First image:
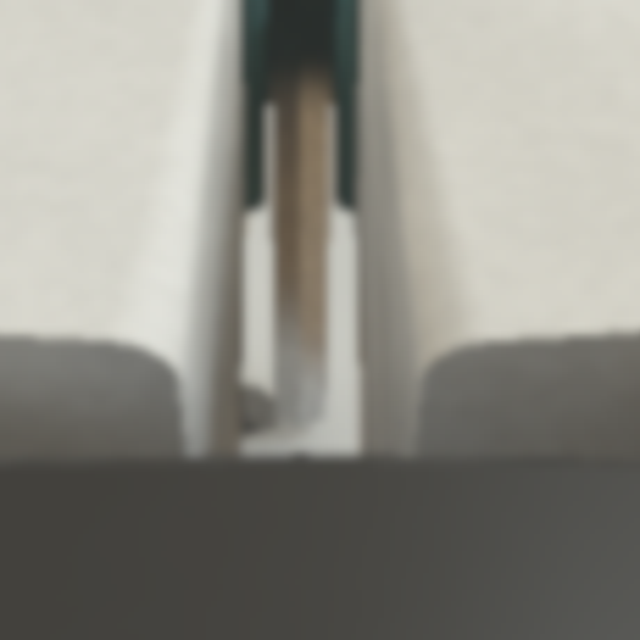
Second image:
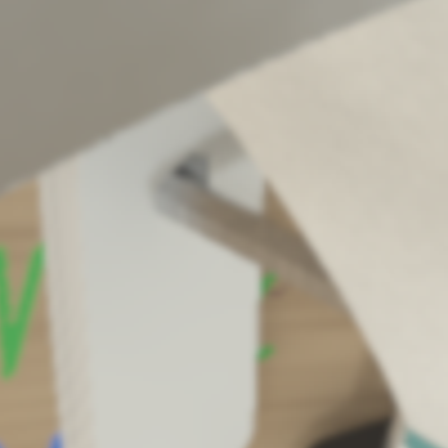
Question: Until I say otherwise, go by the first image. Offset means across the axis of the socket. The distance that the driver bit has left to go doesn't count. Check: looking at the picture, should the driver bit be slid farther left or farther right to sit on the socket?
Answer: Farther left
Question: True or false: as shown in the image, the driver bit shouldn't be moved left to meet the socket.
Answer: False
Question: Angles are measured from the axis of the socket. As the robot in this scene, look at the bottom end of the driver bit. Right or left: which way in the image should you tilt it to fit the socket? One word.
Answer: left
